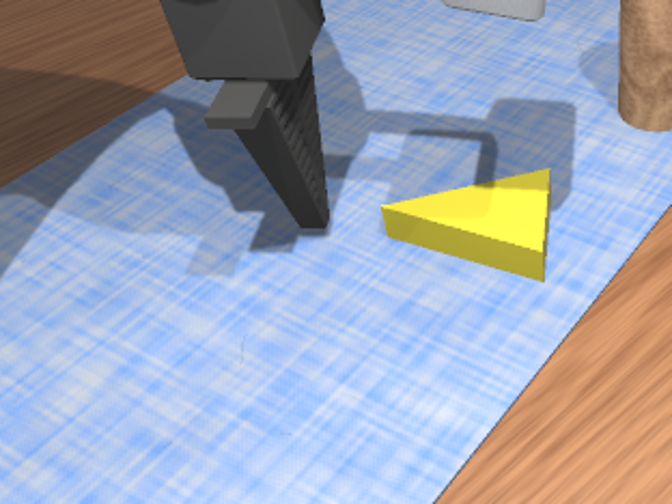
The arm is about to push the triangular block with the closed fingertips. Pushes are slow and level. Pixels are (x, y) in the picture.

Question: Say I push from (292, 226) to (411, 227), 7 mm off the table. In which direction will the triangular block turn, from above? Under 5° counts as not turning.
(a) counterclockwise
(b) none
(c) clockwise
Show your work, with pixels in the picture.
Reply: In the picture, it goes mostly right.
The center of mass is at (492, 223). Projected to the push's height, it's at (493, 227).
The push's line passes through the center of mass.
Pushing right, through the center of mass, slides it with almost no turn.
Answer: b
